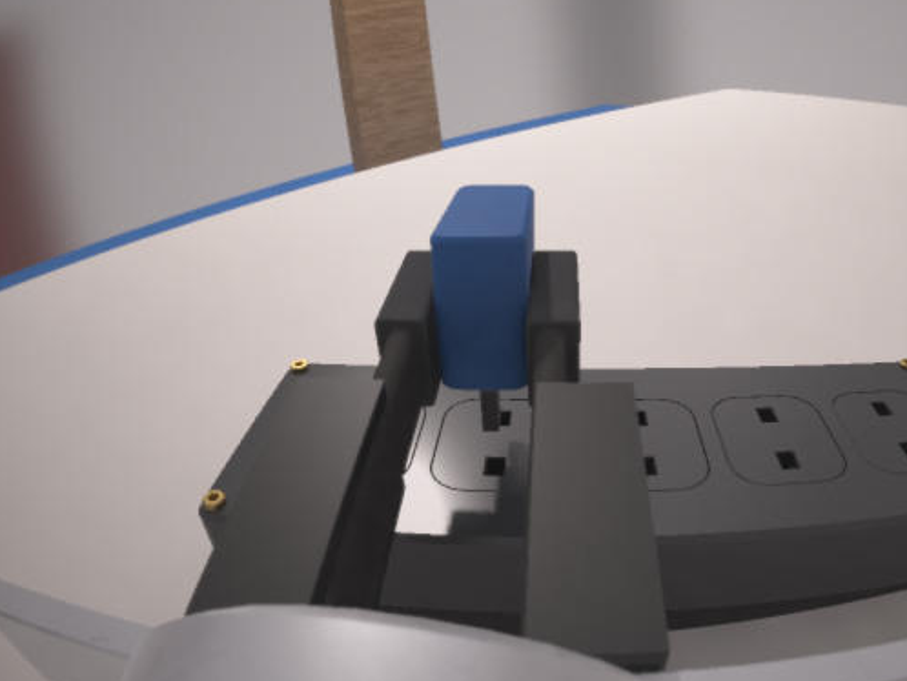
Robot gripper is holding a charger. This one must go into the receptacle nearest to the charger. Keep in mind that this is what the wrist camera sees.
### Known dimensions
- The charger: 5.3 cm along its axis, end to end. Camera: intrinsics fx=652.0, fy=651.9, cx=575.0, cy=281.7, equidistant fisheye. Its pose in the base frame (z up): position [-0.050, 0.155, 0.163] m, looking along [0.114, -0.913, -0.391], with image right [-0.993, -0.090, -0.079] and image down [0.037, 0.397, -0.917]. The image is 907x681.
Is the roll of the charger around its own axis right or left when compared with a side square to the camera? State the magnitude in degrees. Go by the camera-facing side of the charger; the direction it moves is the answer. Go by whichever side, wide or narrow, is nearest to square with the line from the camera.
left, 6.7°
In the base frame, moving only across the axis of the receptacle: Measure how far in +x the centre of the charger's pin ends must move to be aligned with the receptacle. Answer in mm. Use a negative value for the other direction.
0.1
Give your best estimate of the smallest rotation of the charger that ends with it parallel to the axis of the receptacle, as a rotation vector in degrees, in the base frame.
[0, 0, 0]
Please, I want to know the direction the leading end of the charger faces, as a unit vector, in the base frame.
[0.09, 0.01, -1.00]
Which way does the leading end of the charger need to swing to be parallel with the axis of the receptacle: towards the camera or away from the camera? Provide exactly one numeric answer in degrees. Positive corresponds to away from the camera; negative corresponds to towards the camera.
0.1
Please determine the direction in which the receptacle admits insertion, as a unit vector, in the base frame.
[0.09, 0.01, -1.00]
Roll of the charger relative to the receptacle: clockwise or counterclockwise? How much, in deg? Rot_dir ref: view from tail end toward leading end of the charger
0.0°
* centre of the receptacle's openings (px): (498, 441)
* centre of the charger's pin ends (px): (495, 401)
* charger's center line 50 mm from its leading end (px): (487, 218)
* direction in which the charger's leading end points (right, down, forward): [-0.01, 0.92, 0.39]
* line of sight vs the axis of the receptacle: 53.2°
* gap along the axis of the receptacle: 13.3 mm
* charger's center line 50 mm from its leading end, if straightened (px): (487, 218)
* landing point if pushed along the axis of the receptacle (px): (498, 441)
